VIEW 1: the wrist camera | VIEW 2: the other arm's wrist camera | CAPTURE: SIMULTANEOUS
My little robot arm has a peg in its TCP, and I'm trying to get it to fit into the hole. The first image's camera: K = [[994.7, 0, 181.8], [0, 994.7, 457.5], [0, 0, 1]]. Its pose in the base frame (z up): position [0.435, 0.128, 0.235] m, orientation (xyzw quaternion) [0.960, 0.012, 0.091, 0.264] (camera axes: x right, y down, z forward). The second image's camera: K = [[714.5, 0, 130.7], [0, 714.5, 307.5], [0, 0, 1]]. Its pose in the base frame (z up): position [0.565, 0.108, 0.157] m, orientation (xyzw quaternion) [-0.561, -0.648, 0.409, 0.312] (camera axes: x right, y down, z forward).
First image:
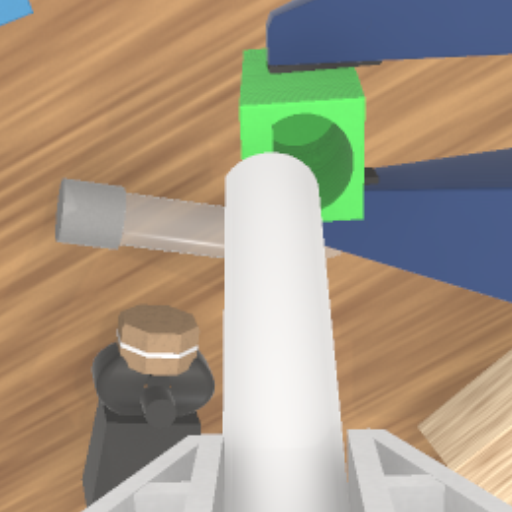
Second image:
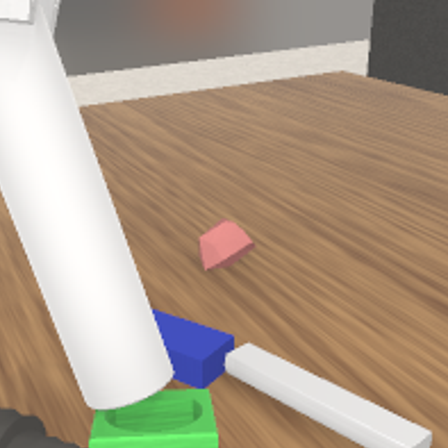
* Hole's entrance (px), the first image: [302, 165]
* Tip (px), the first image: [269, 194]
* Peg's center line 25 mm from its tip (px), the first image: [273, 306]
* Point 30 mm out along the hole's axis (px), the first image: [310, 239]
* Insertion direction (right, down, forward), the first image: [0.07, -0.55, 0.83]
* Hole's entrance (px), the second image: [153, 411]
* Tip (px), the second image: [130, 388]
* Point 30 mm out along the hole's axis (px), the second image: [140, 210]
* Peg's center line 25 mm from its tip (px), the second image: [73, 238]
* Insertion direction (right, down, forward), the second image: [0.07, 0.97, 0.25]
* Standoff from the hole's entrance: 2.0 mm
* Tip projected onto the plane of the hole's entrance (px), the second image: [131, 400]
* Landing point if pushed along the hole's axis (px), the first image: [269, 190]
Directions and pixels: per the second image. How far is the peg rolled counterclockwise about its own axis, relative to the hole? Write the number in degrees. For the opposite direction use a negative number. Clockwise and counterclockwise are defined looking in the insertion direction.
25
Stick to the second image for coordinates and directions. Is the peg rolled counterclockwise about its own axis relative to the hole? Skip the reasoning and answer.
Yes
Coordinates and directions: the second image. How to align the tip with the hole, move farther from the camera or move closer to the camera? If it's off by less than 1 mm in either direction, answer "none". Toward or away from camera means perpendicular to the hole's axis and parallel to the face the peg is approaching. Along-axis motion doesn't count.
Closer
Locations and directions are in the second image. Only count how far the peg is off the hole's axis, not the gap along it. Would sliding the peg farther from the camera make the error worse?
Yes
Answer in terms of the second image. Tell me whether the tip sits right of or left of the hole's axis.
Left
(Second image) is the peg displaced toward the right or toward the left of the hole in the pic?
toward the left
